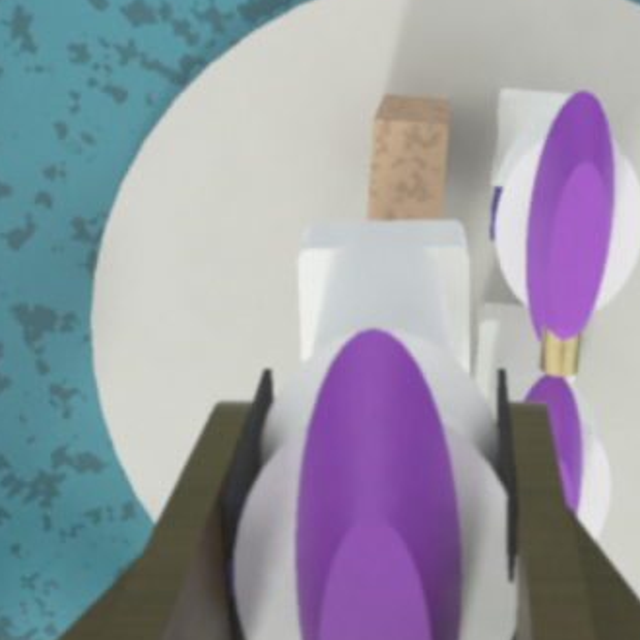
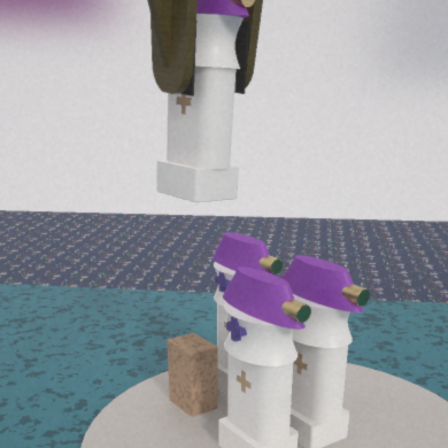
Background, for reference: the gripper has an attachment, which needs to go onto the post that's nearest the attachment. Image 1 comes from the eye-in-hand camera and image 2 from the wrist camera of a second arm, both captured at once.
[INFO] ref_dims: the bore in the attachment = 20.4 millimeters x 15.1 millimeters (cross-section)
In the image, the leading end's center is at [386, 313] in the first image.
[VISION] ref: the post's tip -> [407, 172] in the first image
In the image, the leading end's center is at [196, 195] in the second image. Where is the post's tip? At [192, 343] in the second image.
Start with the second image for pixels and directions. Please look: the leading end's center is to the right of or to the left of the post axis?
right
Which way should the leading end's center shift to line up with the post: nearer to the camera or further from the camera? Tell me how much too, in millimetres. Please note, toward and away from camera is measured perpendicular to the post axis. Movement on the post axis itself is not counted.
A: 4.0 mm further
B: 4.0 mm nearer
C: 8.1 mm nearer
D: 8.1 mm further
A
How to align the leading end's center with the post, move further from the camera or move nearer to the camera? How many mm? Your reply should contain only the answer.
further, 4.0 mm
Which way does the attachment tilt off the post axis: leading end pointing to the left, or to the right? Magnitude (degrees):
left, 3°
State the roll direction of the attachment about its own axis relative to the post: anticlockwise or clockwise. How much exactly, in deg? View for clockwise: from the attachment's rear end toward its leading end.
anticlockwise, 5°
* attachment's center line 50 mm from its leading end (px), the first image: [380, 513]
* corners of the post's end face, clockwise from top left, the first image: [373, 119], [448, 125], [440, 225], [366, 219]
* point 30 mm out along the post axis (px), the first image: [399, 213]
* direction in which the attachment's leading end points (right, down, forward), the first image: [-0.02, -0.25, 0.97]
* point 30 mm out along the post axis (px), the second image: [190, 277]
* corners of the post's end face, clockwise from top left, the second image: [167, 339], [193, 332], [217, 346], [190, 354]
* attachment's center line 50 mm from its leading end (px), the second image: [202, 50]
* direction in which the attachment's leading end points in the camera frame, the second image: [-0.05, 0.90, 0.42]
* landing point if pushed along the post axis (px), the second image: [198, 346]
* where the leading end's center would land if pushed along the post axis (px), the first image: [407, 198]
